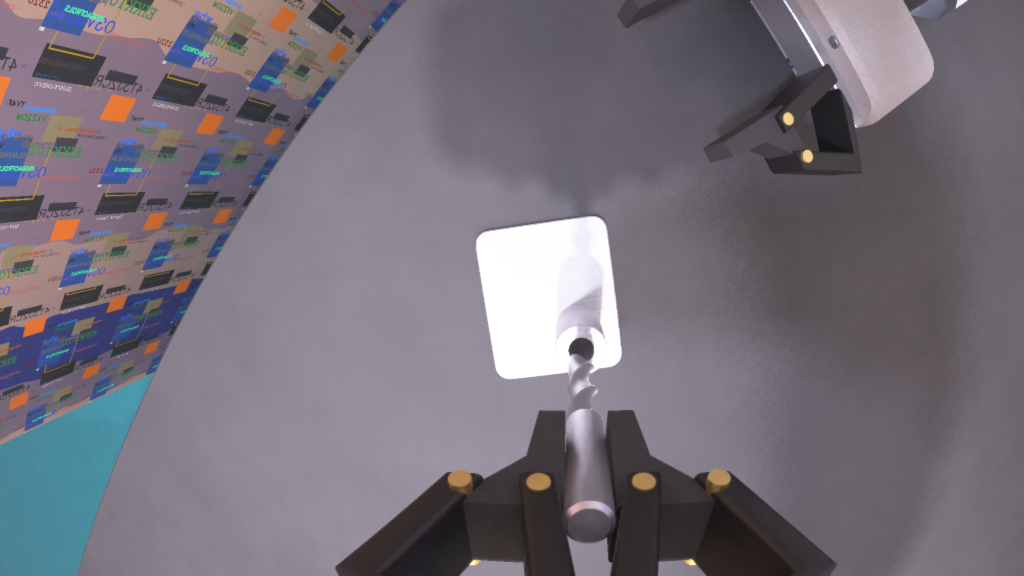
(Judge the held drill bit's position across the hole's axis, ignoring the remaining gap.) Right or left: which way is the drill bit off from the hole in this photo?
It's off to the left.
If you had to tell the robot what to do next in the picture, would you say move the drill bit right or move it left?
I'd say move it right.
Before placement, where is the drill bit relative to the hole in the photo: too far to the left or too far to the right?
It's too far to the left.
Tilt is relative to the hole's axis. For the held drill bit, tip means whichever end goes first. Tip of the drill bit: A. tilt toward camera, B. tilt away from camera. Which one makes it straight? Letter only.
A
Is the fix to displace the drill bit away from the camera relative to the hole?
No
